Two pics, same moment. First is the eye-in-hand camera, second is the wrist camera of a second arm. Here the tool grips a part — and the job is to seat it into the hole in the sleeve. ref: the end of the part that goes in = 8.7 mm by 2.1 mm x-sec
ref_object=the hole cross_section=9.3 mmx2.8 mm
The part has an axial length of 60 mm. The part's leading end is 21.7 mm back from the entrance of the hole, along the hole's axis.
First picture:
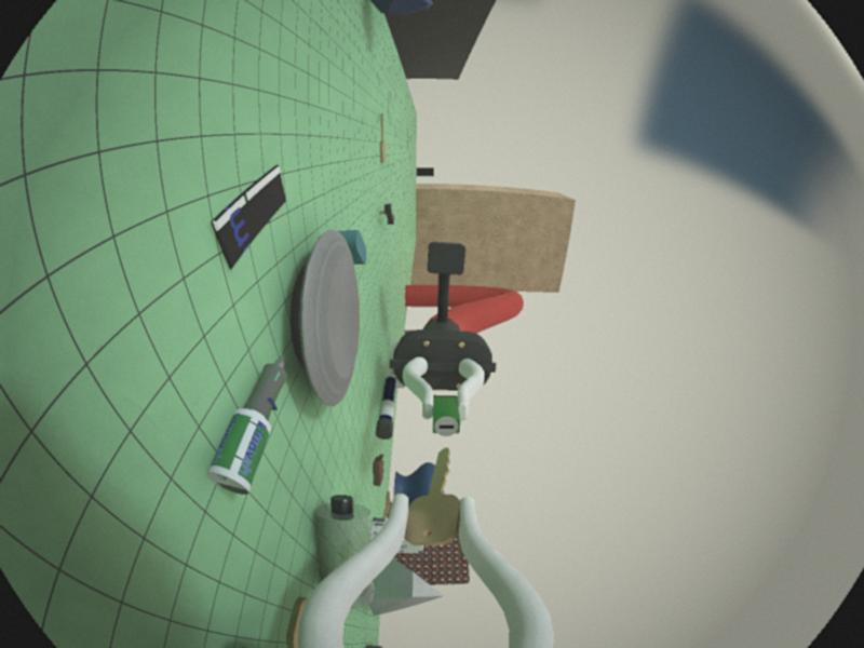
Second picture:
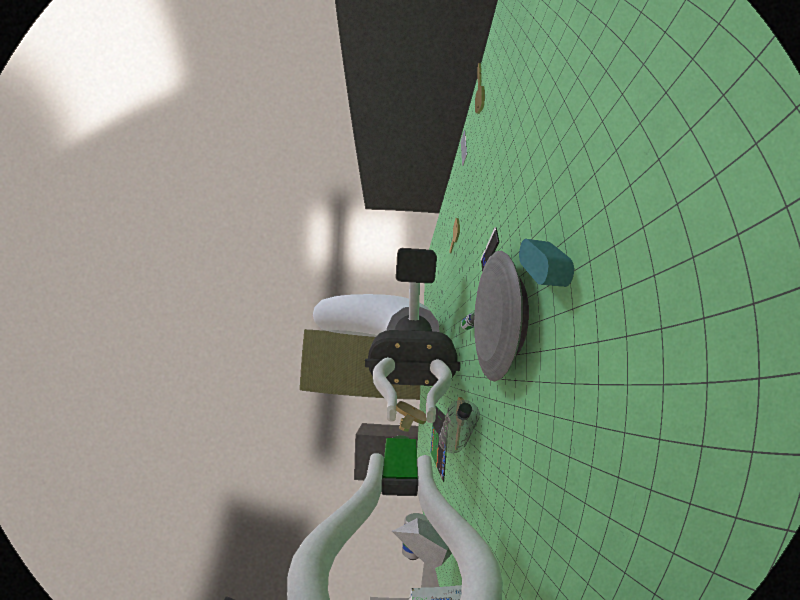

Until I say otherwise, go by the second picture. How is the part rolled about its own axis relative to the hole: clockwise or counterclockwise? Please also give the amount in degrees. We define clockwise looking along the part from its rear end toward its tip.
counterclockwise, 25°
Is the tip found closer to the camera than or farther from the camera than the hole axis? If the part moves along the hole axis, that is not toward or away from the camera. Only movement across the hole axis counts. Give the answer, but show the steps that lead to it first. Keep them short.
The second picture: tip at (402, 428), hole at (401, 445)
The first picture: tip at (446, 448), hole at (446, 426)
Let g be the gap along the axis, d the offset away from the second picture's camera, and s the offset to the right in the second picture
s ≈ 0.5 mm
In the second picture it looks 11.2 mm out along the axis: 0.6 g - 0.8 d = 11.2
In the first picture it looks 12.7 mm out along the axis: 0.5 g + 0.86 d - 0.11 s = 12.7
Solving: g = 21.7 mm, d = 2.2 mm
Answer: farther
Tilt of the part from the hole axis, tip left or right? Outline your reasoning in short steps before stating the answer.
Tip at (402, 428)
50 mm back along its center line: (412, 411)
If it were straight, that would be at (402, 395)
The difference has a component of 9.7 px right
At about 1.23 px/mm, that's 9.7 / 1.23 = 7.9 mm
Its rear end leans asin(7.9 / 50) = 9° that way, so its tip points left
Answer: left
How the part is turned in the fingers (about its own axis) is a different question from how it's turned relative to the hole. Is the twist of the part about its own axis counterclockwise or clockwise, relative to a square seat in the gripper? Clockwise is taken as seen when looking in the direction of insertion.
counterclockwise
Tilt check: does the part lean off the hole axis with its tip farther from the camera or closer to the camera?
closer
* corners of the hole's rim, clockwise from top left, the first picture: (439, 424), (454, 425), (453, 428), (438, 428)
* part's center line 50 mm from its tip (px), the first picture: (430, 525)
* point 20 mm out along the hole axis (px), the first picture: (447, 444)
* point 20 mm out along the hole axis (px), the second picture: (401, 427)
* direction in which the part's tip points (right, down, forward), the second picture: [-0.17, -0.15, -0.97]
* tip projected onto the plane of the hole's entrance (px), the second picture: (401, 448)
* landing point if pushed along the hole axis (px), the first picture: (445, 429)
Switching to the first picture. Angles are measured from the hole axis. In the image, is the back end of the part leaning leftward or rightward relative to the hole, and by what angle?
Leftward, 11°
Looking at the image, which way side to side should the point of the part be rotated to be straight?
Left
